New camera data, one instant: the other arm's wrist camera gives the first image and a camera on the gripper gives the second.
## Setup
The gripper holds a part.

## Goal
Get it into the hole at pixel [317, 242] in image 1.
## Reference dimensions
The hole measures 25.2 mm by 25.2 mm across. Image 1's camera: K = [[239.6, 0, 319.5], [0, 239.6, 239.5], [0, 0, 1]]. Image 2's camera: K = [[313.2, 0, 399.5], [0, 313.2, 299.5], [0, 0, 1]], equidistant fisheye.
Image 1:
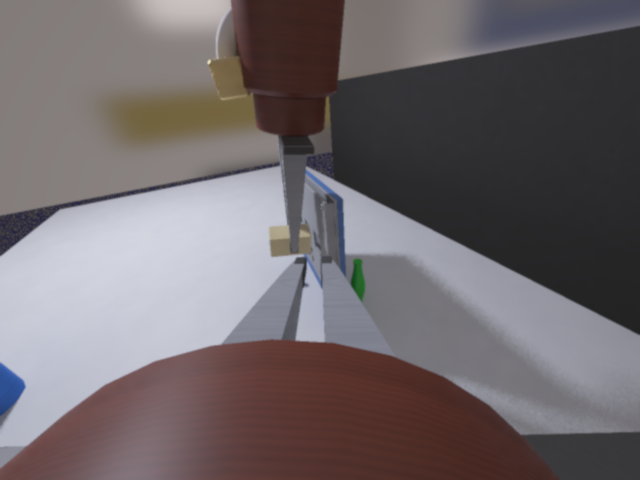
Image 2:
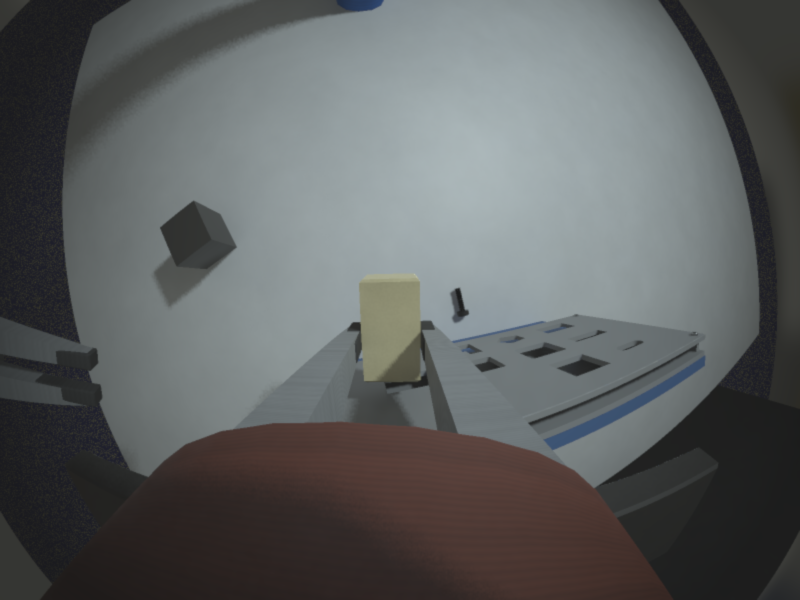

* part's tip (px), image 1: (309, 238)
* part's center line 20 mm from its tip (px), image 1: (292, 239)
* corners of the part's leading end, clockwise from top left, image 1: (308, 225), (311, 236), (310, 252), (307, 240)
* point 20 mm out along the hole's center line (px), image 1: (301, 246)
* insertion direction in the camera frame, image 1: [0.94, -0.24, 0.24]
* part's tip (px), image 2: (392, 372)
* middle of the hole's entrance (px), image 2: (408, 381)
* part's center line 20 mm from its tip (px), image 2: (391, 331)
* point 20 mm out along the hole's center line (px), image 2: (402, 345)
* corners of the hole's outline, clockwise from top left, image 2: (382, 378), (426, 370), (437, 383), (387, 393)
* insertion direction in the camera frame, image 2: [0.16, 0.98, 0.07]
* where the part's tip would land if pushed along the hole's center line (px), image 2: (396, 393)
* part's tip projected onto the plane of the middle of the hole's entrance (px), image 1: (318, 236)
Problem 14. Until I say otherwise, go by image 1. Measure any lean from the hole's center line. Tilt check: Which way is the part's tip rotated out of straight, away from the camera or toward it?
The tip is rotated 2° toward the camera.
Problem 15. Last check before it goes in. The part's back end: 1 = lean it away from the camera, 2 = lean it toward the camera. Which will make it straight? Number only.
2
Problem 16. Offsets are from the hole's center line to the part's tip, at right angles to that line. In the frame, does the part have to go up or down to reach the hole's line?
It has to go down in the frame.
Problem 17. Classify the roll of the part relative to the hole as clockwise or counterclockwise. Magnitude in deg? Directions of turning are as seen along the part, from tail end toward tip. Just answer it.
8° clockwise
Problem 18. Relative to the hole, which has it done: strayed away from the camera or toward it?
toward
